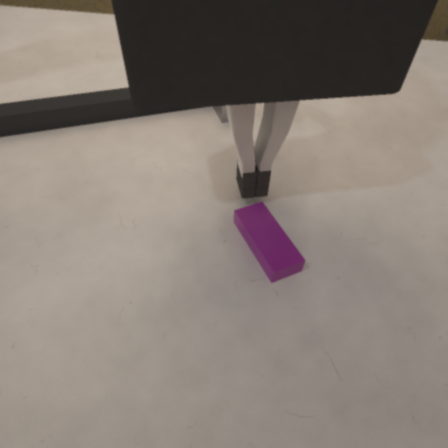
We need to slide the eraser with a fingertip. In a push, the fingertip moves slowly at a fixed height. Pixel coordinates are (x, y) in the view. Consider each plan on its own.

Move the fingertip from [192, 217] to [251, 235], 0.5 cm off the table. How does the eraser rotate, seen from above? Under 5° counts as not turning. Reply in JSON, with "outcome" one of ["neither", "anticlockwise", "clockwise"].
{"outcome": "clockwise"}

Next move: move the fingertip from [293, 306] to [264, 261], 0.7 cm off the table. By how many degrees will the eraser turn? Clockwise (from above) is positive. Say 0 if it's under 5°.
16

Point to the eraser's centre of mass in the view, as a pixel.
[266, 239]

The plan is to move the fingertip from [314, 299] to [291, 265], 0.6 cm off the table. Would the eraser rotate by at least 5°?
No

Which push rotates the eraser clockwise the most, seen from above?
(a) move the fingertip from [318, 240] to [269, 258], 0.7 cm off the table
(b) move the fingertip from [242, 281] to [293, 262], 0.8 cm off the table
(a)
